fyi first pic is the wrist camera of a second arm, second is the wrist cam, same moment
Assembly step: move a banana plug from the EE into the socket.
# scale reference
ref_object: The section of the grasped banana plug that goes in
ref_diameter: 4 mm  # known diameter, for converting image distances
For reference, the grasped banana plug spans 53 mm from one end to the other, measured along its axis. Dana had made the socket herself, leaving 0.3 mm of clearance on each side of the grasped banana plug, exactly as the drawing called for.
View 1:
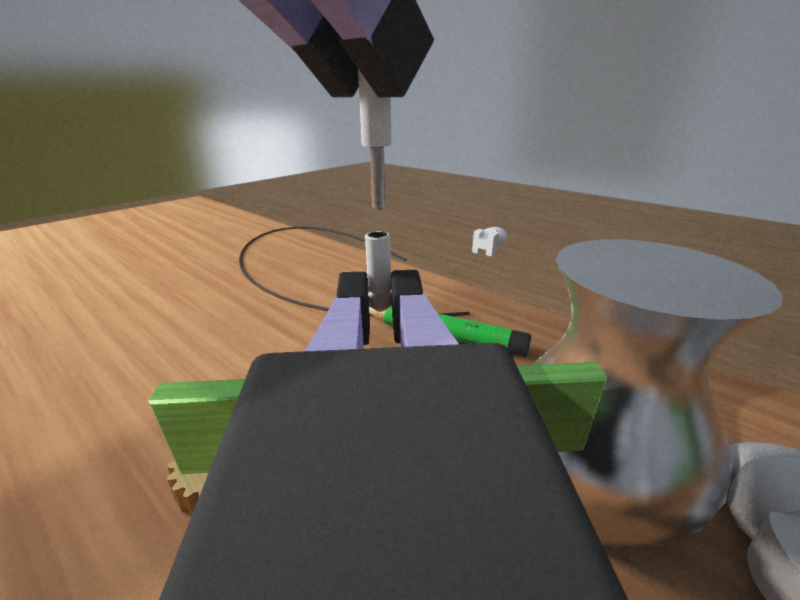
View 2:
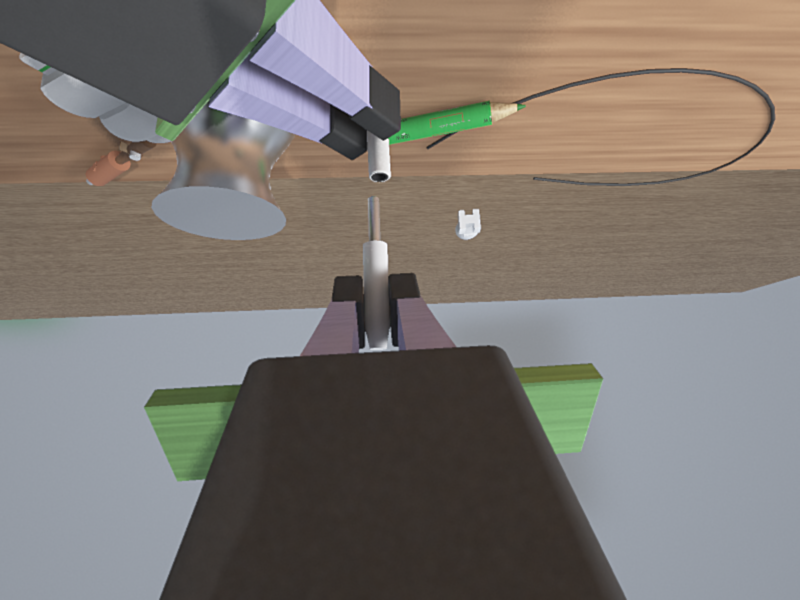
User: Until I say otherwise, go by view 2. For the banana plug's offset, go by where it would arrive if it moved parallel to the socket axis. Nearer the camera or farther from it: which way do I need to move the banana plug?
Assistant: Farther from it.
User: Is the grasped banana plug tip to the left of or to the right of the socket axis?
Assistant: left
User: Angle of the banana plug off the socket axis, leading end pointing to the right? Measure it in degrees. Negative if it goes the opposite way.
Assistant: 1
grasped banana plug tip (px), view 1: x=379, y=208
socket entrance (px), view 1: x=377, y=234
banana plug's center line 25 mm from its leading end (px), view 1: x=375, y=116
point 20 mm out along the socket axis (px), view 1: x=374, y=168
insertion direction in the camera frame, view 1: [0.02, 0.89, 0.46]
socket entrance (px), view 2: x=379, y=177
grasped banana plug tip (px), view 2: x=373, y=197
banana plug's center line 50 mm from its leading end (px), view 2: x=377, y=338
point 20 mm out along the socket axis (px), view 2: x=382, y=228
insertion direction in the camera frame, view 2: [-0.06, -0.97, 0.24]
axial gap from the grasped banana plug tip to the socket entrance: 9 mm
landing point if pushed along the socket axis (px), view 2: x=372, y=174
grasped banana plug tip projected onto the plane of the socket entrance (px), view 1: x=380, y=237
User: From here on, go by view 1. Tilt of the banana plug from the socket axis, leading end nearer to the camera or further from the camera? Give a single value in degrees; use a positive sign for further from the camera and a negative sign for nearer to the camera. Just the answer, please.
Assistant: 1
